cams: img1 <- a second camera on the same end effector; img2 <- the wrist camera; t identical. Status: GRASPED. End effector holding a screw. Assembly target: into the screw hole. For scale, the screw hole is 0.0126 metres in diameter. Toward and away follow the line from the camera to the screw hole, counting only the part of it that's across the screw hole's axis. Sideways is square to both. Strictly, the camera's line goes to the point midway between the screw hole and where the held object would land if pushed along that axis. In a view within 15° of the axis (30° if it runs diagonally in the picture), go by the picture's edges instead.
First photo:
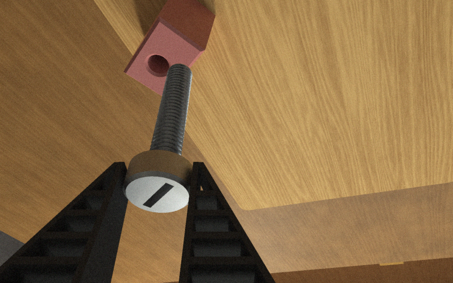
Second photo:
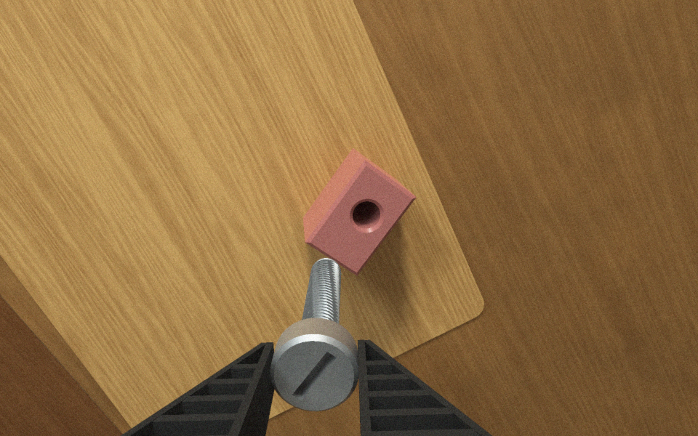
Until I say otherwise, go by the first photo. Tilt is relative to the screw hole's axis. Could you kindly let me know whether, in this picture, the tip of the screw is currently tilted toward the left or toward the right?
The tip is tilted toward the left.

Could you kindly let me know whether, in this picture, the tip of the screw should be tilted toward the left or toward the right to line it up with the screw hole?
The tip should be tilted toward the right.

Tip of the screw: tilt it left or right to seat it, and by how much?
Right by 5°

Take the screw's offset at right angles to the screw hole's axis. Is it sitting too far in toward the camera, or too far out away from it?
Too far in toward the camera

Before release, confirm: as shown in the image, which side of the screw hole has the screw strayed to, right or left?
Right

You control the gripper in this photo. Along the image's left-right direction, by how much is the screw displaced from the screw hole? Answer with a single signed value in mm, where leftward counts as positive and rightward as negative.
-12.0 mm

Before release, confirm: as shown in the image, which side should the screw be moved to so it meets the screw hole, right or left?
Left

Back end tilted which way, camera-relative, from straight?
Toward the camera.

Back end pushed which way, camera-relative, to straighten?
Away from the camera.

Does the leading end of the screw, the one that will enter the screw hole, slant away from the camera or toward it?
away
